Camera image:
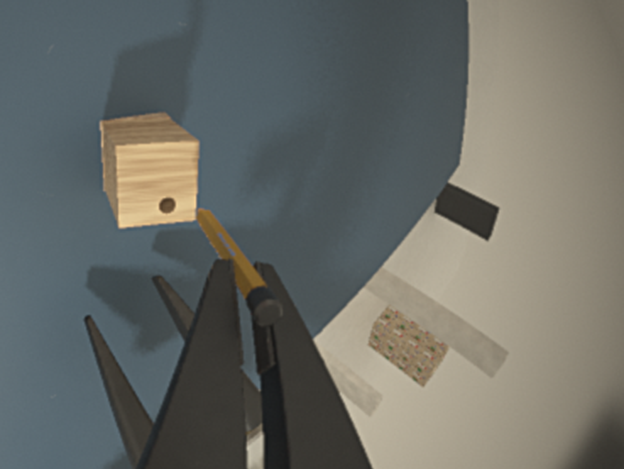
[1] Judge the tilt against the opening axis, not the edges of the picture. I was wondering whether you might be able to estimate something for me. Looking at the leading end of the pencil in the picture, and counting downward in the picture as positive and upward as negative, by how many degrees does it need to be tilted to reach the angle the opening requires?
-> -9°

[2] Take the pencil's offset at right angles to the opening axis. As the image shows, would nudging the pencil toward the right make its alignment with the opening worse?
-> Yes

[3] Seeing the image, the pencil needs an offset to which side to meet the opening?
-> The left

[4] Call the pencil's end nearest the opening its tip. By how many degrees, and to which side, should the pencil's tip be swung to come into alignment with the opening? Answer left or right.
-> 9 degrees, left

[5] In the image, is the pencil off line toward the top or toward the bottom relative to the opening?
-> Toward the top

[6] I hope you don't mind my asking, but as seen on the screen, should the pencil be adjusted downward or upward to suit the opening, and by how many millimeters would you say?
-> Downward, 3 mm
